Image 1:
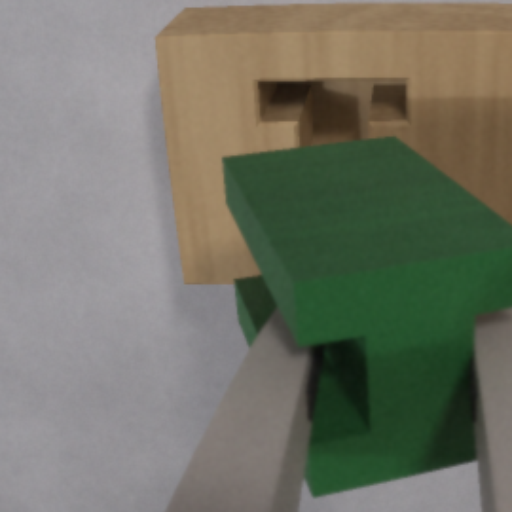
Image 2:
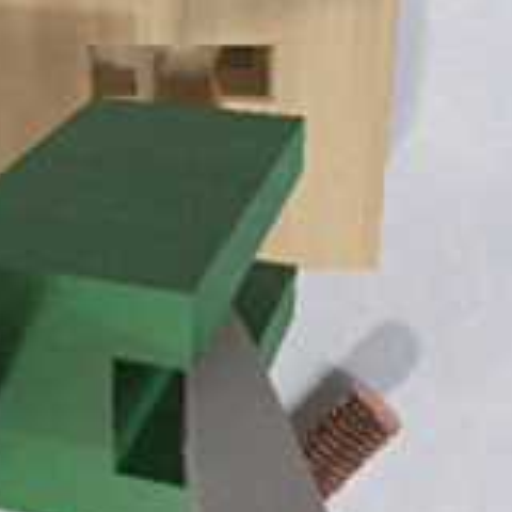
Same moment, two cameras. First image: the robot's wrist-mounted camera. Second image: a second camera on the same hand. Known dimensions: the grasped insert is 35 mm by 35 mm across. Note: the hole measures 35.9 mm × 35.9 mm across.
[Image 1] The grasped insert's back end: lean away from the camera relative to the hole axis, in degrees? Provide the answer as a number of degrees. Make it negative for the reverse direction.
-11
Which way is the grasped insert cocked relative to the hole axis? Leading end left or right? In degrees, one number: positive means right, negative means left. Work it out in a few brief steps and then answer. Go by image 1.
Leading end at (315, 229)
50 mm back along its center line: (395, 338)
If it were straight, that would be at (283, 375)
The difference has a component of 101.3 px right
At about 6.5 px/mm, that's 101.3 / 6.5 = 15.6 mm
Its back end leans asin(15.6 / 50) = 18° that way, so its leading end points left
Answer: -18
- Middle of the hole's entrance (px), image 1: (333, 151)
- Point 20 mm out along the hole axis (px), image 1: (326, 184)
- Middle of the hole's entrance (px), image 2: (180, 133)
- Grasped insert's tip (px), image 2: (195, 206)
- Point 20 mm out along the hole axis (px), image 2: (186, 159)
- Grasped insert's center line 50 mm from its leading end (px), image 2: (85, 354)
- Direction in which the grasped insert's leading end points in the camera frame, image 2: [0.34, -0.39, 0.85]
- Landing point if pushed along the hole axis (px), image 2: (180, 139)
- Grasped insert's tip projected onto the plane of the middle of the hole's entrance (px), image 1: (333, 147)
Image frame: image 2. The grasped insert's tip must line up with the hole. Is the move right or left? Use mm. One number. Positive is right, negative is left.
0.0
